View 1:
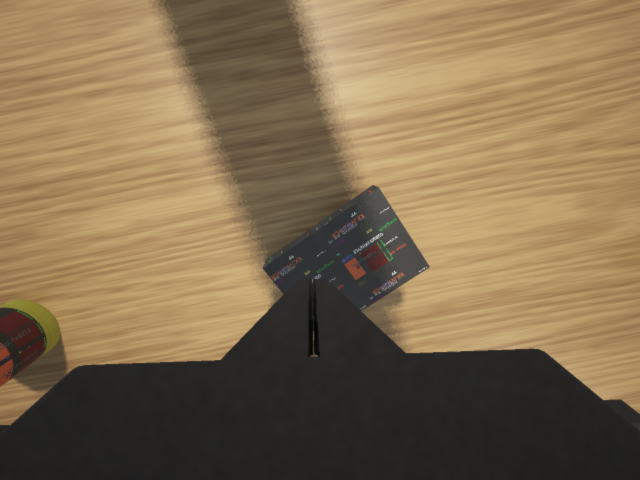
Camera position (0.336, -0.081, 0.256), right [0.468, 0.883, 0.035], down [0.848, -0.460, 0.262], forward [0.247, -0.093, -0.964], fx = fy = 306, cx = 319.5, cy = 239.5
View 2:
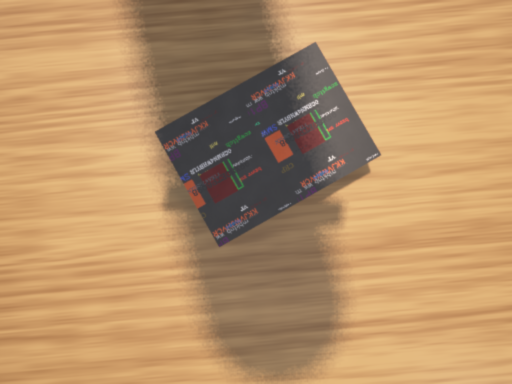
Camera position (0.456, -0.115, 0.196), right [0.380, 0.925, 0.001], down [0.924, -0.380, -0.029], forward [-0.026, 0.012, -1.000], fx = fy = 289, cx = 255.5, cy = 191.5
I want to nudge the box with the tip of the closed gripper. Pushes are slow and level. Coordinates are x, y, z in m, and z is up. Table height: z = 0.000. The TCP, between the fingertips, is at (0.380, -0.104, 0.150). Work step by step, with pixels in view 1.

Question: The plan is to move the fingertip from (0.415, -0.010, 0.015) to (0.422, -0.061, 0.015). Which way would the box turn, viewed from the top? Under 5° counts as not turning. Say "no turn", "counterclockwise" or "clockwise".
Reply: Center of mass: (345, 263)
Path: (434, 204) to (380, 240)
Looking along the push, its line passes 0.001 m right of the center of mass.
That leaves almost no lever to turn it.
Answer: no turn
